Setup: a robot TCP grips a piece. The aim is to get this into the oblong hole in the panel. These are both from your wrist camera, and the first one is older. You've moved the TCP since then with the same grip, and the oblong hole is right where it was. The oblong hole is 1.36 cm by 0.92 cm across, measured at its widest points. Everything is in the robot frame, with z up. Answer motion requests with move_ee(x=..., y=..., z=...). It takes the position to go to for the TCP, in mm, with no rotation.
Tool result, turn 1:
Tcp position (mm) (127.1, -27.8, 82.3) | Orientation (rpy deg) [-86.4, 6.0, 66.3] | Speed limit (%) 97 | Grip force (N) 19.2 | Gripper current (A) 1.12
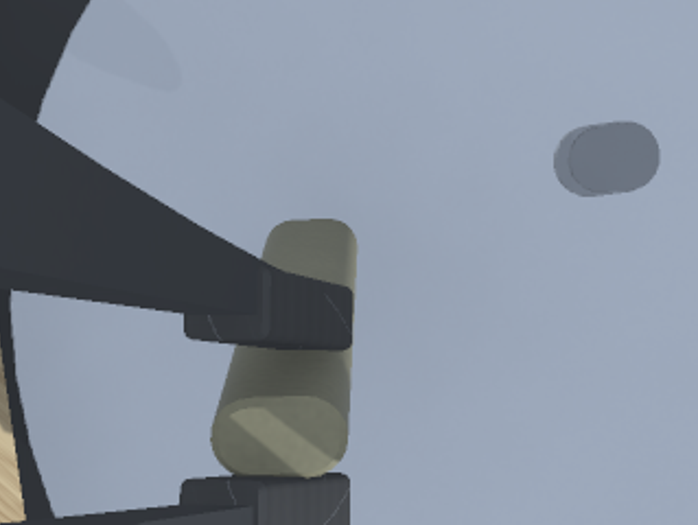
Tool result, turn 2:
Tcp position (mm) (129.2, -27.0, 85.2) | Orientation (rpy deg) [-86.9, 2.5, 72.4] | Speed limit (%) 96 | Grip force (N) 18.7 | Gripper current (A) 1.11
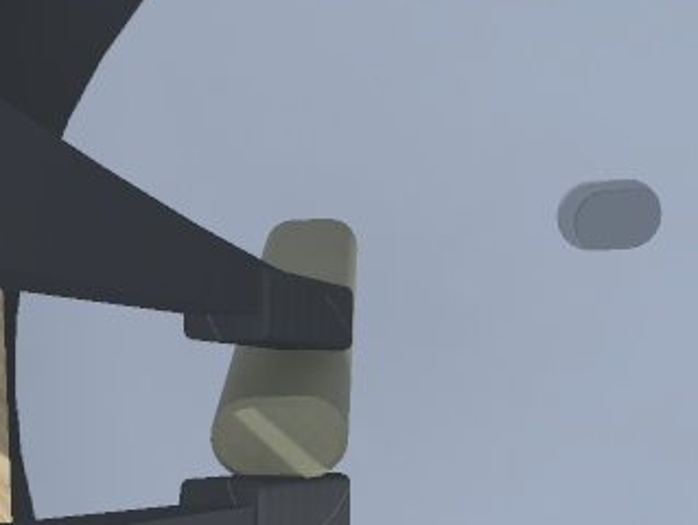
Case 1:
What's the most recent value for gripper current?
1.11 A
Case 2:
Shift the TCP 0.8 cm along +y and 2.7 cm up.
move_ee(x=129.2, y=-19.0, z=112.2)
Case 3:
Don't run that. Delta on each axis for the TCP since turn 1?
(2.1, 0.8, 2.9)
